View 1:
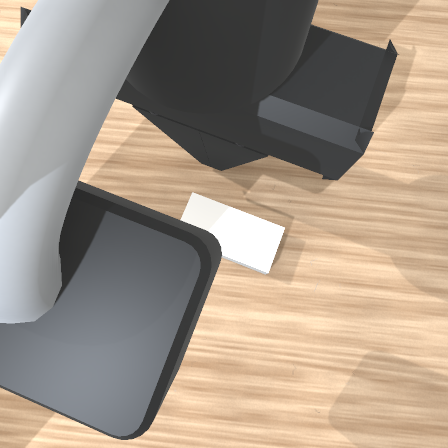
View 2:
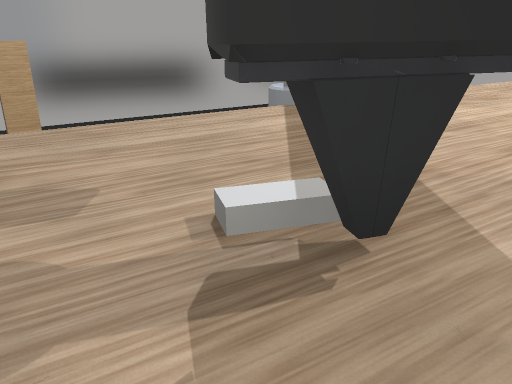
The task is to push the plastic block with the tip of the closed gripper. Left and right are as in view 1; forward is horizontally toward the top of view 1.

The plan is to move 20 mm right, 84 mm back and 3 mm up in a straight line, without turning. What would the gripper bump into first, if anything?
The plastic block
